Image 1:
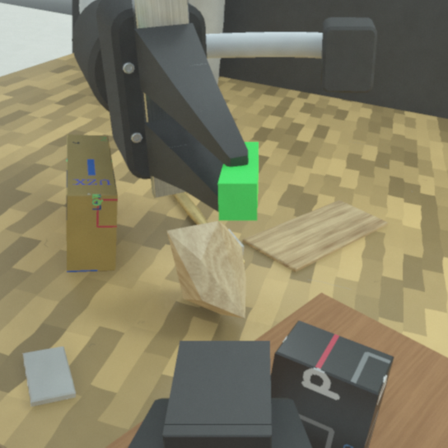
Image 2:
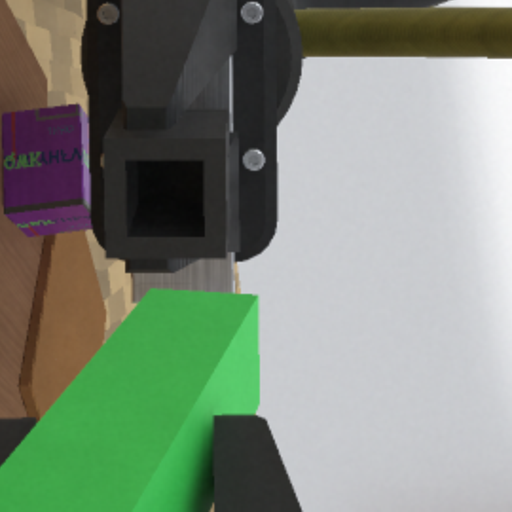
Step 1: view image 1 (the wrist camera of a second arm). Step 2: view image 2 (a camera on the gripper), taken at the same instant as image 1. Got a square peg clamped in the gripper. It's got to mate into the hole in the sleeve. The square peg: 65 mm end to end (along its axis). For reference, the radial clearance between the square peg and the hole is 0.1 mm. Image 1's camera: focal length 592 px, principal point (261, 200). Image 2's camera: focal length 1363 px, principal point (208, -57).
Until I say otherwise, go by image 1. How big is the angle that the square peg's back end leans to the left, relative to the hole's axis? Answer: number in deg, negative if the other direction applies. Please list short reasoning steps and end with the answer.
Tip at (237, 202)
30 mm back along its center line: (241, 177)
If it were straight, that would be at (240, 162)
The difference has a component of 1.5 px to the right
At about 2.83 px/mm, that's 1.5 / 2.83 = 0.5 mm
Its back end leans asin(0.5 / 30) = 1° that way, so its tip points to the left
Answer: -1

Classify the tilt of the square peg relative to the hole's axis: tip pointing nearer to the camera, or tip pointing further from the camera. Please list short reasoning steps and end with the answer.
Tip at (237, 202)
30 mm back along its center line: (241, 177)
If it were straight, that would be at (240, 162)
The difference has a component of 14.2 px further from the camera
At about 2.58 px/mm, that's 14.2 / 2.58 = 5.5 mm
Its back end leans asin(5.5 / 30) = 11° that way, so its tip points nearer to the camera
Answer: nearer

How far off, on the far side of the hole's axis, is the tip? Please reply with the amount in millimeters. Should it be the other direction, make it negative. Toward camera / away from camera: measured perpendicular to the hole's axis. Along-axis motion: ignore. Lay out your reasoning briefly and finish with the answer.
Image 1: tip at (237, 202), hole at (226, 374)
Image 2: tip at (204, 345), hole at (165, 198)
Let g be the gap along the axis, d the offset away from image 1's camera, and s the offset to the right in image 1
s ≈ -0.4 mm
In image 1 it looks 50.8 mm out along the axis: 0.69 g - 0.72 d = 50.8
In image 2 it looks 8.2 mm across the axis (right is positive): -0.94 d - 0.35 s = 8.2
Solving: g = 64.7 mm, d = -8.6 mm
Answer: -8.6
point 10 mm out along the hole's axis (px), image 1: (228, 343)
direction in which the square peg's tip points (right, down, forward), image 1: [0.00, 0.29, -0.96]
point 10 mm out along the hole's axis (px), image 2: (160, 215)
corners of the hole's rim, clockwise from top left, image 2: (125, 160), (203, 160), (204, 237), (126, 237)
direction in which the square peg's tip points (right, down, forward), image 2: [0.22, -0.06, 0.97]
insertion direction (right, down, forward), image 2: [0.04, -0.06, 1.00]
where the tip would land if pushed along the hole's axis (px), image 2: (220, 196)
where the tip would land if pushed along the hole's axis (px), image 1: (226, 343)
